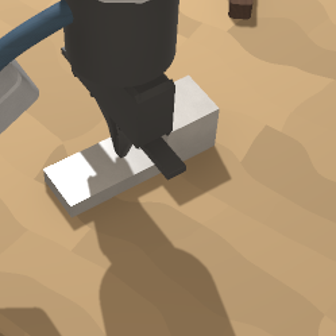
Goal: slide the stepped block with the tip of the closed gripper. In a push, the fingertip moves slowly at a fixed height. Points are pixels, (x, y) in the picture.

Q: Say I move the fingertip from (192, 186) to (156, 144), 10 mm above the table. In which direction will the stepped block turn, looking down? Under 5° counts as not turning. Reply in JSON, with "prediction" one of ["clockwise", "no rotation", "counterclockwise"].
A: {"prediction": "counterclockwise"}
